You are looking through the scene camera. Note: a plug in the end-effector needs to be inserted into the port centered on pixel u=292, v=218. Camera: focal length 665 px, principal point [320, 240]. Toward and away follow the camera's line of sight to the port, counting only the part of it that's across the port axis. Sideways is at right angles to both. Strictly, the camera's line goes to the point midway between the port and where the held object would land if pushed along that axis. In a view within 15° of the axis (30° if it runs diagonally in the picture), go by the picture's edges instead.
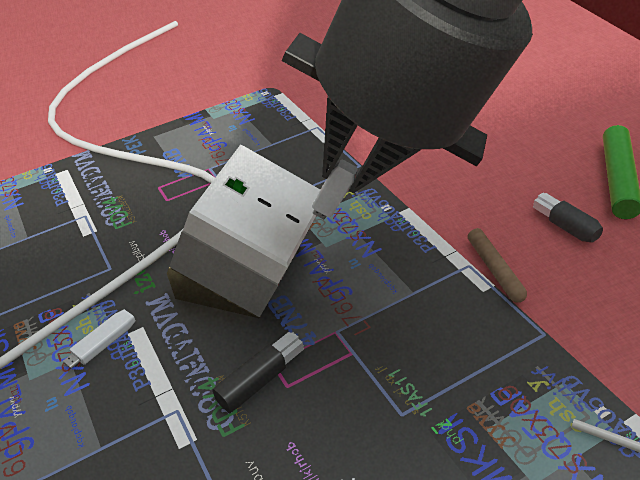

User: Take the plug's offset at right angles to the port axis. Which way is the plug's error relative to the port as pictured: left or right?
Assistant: Right
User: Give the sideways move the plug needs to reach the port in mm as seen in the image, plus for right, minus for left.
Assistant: -12.3 mm
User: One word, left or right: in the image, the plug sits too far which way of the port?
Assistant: right
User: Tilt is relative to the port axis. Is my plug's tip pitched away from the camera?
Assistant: Yes.
